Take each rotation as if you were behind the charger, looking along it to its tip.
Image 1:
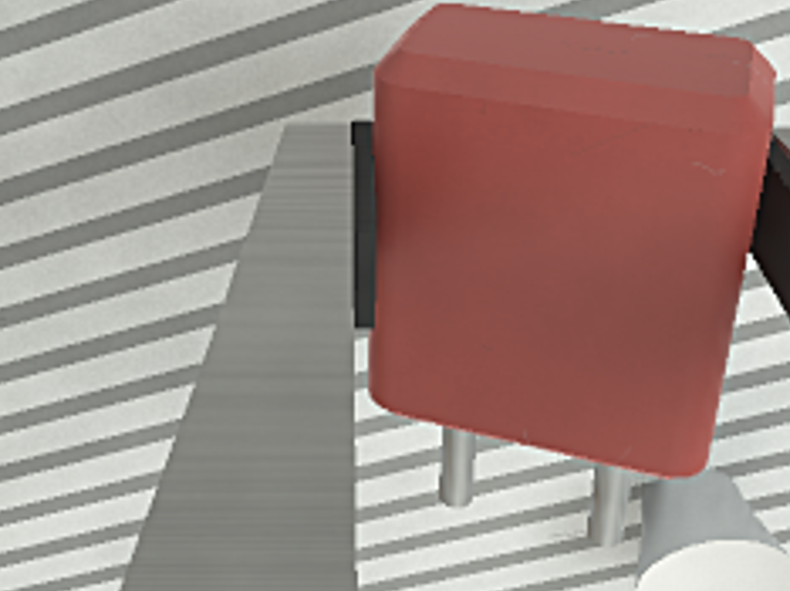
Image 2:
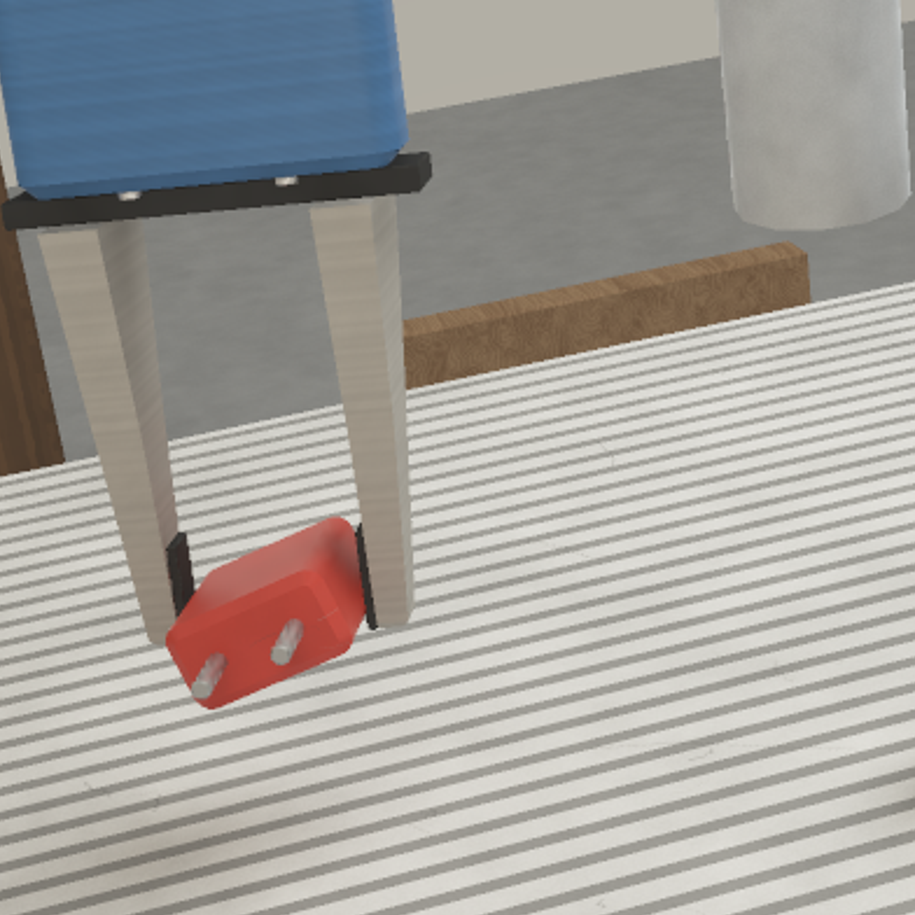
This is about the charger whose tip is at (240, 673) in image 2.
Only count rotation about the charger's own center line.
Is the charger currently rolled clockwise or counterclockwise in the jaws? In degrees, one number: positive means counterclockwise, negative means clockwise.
-19

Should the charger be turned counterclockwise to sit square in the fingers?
yes
